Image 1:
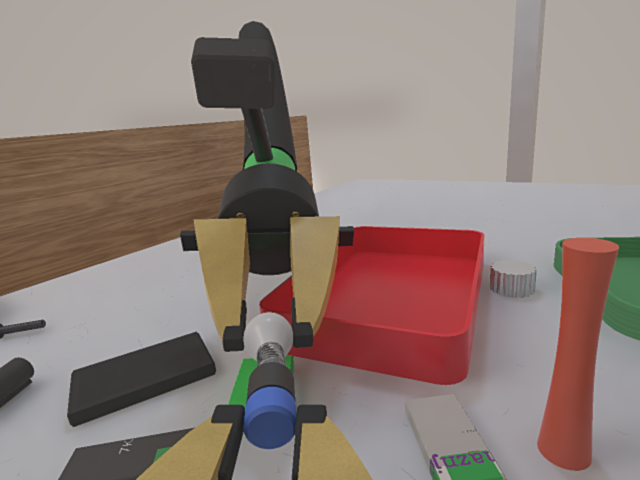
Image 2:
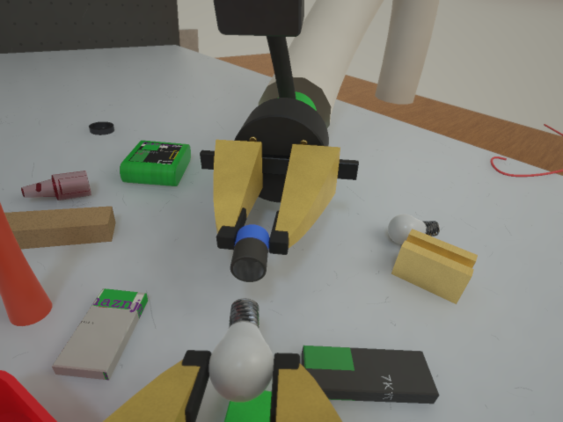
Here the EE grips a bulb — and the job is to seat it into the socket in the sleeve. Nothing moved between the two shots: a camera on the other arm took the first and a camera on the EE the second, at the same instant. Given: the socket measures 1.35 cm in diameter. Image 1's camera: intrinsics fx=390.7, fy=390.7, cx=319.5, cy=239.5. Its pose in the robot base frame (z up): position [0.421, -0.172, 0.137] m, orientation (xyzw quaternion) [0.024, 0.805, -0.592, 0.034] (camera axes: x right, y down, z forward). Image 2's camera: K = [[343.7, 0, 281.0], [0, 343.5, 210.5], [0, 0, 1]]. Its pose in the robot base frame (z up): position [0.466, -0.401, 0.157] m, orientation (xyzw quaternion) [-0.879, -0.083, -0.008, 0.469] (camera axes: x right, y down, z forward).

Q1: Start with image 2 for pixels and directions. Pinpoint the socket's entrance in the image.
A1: (248, 270)
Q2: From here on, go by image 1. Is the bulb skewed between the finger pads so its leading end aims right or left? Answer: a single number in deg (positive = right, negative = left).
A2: 4.2
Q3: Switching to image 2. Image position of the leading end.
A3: (245, 306)
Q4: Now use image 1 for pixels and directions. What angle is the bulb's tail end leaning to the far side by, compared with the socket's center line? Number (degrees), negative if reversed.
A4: 0.2
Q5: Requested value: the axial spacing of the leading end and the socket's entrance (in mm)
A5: 15.4 mm
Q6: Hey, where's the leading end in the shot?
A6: (272, 370)
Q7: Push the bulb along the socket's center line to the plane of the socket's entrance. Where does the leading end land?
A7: (271, 395)
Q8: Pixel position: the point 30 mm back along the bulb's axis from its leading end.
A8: (268, 333)
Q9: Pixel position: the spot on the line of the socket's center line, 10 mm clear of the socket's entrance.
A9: (271, 365)
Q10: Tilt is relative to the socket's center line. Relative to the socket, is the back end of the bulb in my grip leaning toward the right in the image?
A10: No
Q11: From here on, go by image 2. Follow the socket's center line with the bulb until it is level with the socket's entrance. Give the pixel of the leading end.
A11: (249, 279)
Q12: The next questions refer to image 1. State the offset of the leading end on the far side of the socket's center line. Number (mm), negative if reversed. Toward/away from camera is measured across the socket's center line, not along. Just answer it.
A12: 6.1
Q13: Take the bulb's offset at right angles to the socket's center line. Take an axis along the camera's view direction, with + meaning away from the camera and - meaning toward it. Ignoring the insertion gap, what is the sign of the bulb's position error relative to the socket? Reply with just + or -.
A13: +
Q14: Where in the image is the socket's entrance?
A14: (271, 381)
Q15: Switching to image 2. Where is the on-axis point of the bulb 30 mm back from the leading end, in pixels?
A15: (241, 376)
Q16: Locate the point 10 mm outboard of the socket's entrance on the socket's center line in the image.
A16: (245, 287)
